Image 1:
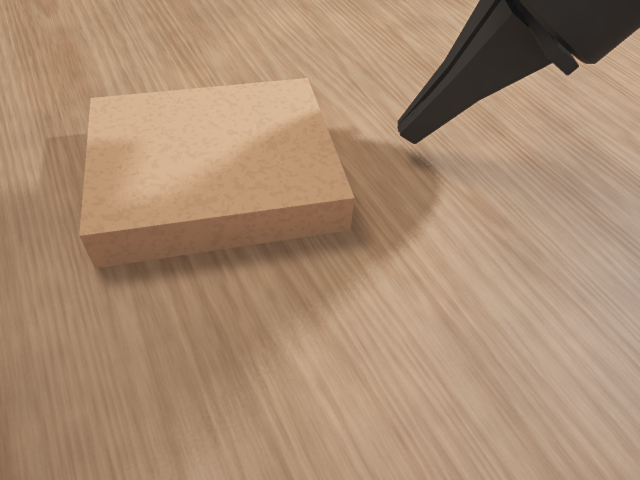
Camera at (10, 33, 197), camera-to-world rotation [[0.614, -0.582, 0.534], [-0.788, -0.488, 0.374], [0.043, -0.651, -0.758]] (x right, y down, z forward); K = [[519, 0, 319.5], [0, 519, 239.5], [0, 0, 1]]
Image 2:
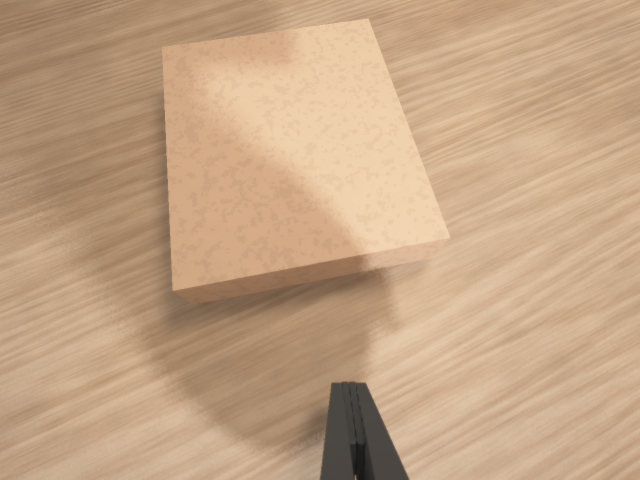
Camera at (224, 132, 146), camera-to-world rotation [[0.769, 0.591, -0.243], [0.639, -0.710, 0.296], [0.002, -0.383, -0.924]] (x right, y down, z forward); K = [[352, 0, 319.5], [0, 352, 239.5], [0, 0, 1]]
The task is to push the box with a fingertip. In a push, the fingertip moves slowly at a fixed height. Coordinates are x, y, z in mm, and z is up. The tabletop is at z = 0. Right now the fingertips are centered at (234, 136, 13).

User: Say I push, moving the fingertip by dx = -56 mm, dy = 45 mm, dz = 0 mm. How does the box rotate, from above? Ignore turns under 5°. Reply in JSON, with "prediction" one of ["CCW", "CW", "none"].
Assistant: {"prediction": "none"}

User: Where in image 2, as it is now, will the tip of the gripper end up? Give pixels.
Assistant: (310, 214)

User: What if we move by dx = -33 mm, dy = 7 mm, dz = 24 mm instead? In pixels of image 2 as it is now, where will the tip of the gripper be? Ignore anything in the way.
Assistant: (285, 307)

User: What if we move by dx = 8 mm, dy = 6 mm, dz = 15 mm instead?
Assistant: (384, 397)
